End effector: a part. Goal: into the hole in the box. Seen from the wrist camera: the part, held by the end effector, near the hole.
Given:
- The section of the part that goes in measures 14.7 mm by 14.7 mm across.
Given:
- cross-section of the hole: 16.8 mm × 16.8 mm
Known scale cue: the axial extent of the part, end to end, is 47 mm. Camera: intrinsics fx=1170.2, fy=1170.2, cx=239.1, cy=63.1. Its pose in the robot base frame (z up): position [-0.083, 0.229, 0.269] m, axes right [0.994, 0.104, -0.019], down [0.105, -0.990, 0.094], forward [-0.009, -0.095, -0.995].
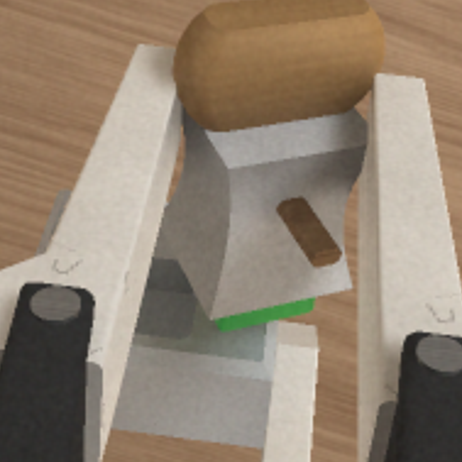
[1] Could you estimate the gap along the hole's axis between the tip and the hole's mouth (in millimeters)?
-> 6 mm
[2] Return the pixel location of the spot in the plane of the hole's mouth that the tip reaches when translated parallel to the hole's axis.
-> (244, 318)
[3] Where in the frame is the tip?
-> (247, 289)
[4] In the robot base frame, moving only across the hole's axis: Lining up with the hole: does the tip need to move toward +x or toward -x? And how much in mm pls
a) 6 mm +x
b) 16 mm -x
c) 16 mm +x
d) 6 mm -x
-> b
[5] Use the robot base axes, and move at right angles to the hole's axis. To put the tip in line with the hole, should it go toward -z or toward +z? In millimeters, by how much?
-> -z, 3 mm
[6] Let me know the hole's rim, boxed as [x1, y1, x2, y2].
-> [75, 250, 203, 340]
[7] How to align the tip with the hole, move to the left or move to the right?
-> Left
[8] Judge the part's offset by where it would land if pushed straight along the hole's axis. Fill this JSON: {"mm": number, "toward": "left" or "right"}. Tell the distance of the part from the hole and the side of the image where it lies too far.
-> {"mm": 16, "toward": "right"}
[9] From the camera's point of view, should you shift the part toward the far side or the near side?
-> The far side
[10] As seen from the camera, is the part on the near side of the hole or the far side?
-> near
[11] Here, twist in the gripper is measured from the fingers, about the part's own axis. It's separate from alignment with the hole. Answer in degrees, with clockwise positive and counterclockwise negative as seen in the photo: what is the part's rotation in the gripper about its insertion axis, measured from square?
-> -28°
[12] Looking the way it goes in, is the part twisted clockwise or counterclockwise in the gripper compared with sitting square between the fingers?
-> It's twisted counterclockwise in the gripper.
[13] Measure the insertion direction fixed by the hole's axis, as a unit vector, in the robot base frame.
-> [0.00, -0.90, -0.44]
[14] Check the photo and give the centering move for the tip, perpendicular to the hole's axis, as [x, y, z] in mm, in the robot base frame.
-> [-15.7, 1.3, -2.7]
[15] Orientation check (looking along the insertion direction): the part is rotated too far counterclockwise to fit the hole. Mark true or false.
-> True
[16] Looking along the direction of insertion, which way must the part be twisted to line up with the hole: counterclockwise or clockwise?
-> clockwise
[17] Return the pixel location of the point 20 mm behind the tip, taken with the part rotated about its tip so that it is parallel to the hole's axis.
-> (260, 180)
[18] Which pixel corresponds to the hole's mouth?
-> (142, 293)
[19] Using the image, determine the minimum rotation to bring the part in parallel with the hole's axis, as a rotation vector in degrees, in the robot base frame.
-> [0, 0, 1]
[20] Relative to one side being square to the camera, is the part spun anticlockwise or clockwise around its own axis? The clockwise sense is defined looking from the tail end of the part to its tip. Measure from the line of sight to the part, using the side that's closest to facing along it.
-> Anticlockwise
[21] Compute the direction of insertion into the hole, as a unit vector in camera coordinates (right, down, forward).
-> [-0.08, 0.85, 0.53]
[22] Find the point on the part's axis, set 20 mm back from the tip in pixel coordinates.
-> (263, 180)
